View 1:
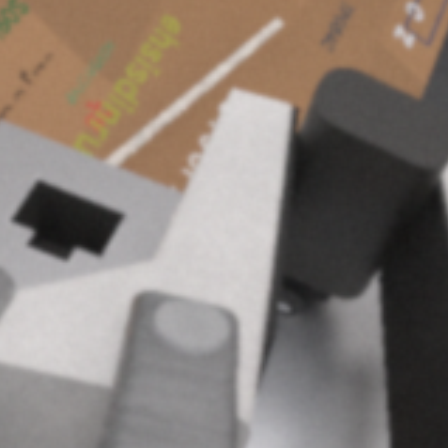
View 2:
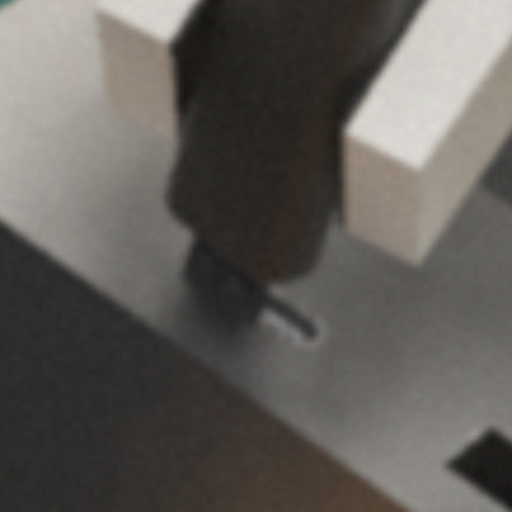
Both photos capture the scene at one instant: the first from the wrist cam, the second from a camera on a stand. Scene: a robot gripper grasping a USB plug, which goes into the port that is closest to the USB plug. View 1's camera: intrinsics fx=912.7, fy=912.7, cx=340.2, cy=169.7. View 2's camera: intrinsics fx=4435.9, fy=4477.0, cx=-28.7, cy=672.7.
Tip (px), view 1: (301, 283)
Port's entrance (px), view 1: (265, 297)
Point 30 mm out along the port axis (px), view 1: (318, 157)
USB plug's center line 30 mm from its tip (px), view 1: (366, 158)
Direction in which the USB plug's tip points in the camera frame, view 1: [-0.25, 0.52, 0.82]
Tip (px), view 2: (220, 298)
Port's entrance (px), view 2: (274, 310)
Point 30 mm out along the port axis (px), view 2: (358, 36)
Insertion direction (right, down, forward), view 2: [-0.17, 0.66, 0.73]
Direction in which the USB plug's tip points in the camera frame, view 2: [-0.19, 0.70, 0.69]
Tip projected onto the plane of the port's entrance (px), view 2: (218, 305)
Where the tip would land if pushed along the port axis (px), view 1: (300, 286)

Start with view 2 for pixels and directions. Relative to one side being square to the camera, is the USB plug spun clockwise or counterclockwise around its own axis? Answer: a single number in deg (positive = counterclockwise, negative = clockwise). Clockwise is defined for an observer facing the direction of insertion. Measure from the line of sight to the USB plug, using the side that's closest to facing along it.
-30

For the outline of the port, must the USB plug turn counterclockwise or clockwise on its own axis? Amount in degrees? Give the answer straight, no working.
Counterclockwise, 4 degrees

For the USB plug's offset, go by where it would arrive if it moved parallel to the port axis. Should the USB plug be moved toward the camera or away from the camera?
away from the camera

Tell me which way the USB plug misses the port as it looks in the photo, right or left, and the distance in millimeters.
Left, 4.6 millimeters

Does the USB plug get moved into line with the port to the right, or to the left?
right

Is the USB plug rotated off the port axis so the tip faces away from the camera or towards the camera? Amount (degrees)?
Towards, 4 degrees

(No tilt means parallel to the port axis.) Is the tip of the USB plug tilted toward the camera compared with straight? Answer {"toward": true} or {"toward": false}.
{"toward": true}

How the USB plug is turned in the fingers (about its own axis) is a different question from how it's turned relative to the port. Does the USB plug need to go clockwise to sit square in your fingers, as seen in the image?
No

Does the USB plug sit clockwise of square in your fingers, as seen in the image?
Yes

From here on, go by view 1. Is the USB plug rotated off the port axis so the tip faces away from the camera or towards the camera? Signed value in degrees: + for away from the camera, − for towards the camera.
3

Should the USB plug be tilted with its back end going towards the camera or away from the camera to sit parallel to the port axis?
Away
